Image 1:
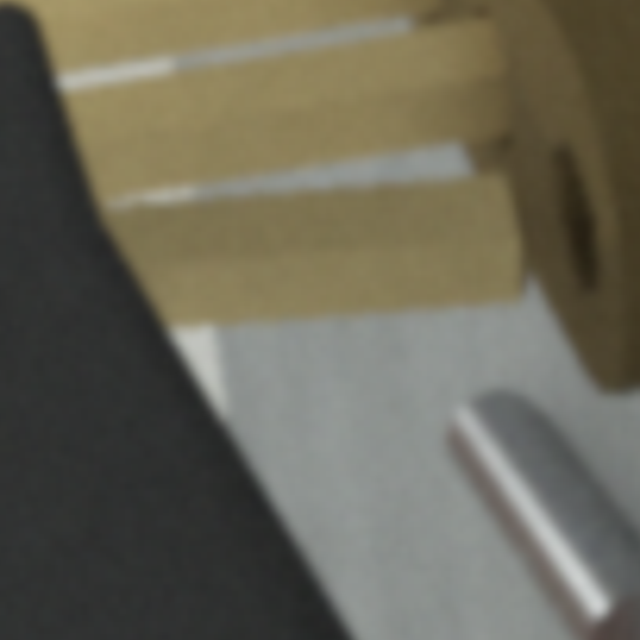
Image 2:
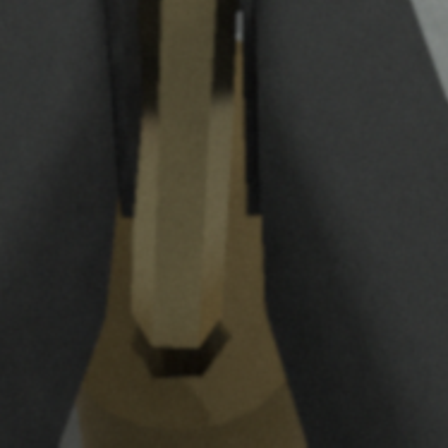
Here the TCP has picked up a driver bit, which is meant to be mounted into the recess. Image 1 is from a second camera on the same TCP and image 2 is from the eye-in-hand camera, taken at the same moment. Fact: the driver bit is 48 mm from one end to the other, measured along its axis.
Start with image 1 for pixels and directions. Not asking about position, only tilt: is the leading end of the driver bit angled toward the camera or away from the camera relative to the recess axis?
away

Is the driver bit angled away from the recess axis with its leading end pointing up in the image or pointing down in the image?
down
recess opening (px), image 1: (576, 218)
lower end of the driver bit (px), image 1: (512, 238)
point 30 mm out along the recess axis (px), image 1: (59, 303)
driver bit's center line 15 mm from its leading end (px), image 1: (250, 258)
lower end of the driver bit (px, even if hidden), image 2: (176, 317)
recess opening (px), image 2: (179, 338)
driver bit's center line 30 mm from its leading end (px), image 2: (186, 60)
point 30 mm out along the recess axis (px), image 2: (156, 90)
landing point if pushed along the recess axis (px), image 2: (179, 347)
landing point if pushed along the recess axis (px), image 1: (581, 227)

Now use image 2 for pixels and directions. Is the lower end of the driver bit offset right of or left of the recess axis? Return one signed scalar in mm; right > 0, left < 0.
-0.1
